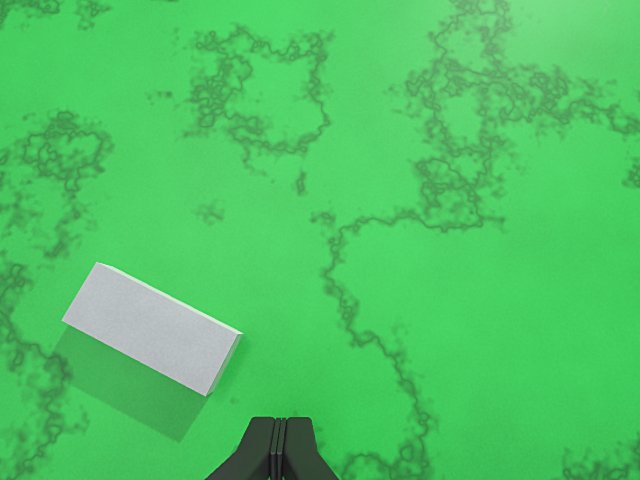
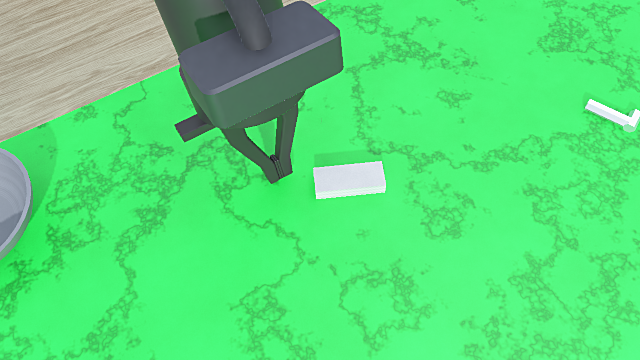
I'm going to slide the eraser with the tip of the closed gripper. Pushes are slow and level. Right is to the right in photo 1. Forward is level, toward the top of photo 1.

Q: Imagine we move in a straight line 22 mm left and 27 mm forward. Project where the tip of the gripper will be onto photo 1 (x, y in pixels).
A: (213, 342)

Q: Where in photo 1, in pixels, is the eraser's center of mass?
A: (156, 327)

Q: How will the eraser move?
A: It slides, and turns counterclockwise by about 5° (seen from above).

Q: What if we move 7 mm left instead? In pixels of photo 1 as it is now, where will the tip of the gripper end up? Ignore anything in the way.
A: (258, 430)

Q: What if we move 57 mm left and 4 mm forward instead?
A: (99, 417)

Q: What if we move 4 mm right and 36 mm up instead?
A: (286, 468)

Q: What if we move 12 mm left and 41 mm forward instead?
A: (246, 297)
